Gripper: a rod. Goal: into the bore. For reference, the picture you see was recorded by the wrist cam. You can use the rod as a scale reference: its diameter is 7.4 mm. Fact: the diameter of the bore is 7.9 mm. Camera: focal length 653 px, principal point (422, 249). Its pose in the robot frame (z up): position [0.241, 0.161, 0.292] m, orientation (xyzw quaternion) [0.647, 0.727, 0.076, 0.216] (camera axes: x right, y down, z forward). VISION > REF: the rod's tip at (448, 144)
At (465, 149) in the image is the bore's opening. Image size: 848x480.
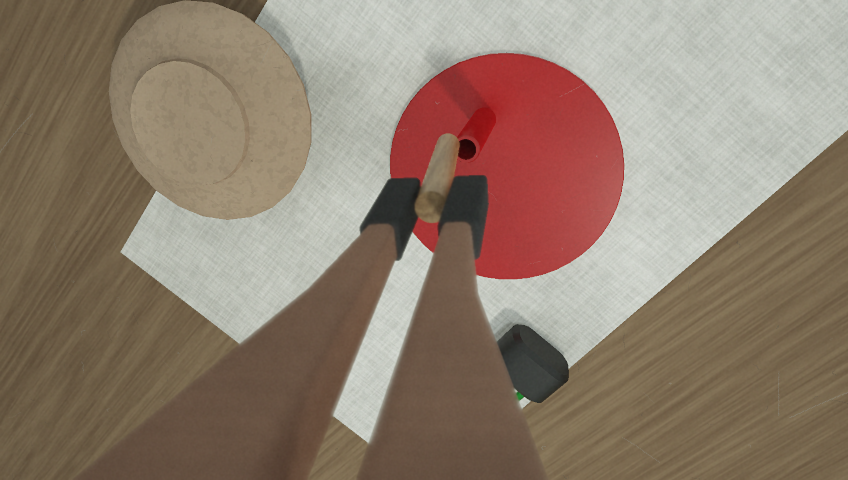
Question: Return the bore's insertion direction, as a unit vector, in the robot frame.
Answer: [0.00, 0.00, -1.00]
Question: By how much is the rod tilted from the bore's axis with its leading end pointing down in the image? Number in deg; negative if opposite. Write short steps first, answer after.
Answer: Leading end at (448, 144)
50 mm back along its center line: (437, 184)
If it were straight, that would be at (412, 194)
The difference has a component of 10.4 px up in the image
At about 3.81 px/mm, that's 10.4 / 3.81 = 2.7 mm
Its tail end leans asin(2.7 / 50) = 3° that way, so its leading end points down in the image
Final answer: 3
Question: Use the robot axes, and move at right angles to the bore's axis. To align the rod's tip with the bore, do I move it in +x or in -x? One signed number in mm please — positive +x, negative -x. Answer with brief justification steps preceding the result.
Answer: Move right ≈ 0.6 mm, along [-0.07, 1.00, 0.00]
Move down in the image ≈ 10.4 mm, along [1.00, 0.07, 0.00]
x: 0.6 × -0.07 + 10.4 × 1.0 = 10.4 mm
Final answer: 10.4
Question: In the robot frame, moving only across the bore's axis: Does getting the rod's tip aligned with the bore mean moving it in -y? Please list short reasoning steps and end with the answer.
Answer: Move right ≈ 0.6 mm, along [-0.07, 1.00, 0.00]
Move down in the image ≈ 10.4 mm, along [1.00, 0.07, 0.00]
y: 0.6 × 1.0 + 10.4 × 0.07 = 1.3 mm
Final answer: no
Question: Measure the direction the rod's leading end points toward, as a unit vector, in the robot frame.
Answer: [0.06, -0.12, -0.99]
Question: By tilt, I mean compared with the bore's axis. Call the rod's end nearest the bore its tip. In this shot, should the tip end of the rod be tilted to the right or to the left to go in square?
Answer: It should be tilted to the right.
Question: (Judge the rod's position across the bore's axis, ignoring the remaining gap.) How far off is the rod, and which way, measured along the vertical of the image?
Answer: 10.4 mm toward the top
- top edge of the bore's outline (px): (465, 139)
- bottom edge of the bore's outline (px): (465, 159)
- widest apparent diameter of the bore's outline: 21 px
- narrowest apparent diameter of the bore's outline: 20 px
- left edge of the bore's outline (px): (455, 148)
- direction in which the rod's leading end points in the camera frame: [0.09, -0.35, 0.93]
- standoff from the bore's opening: 34.3 mm
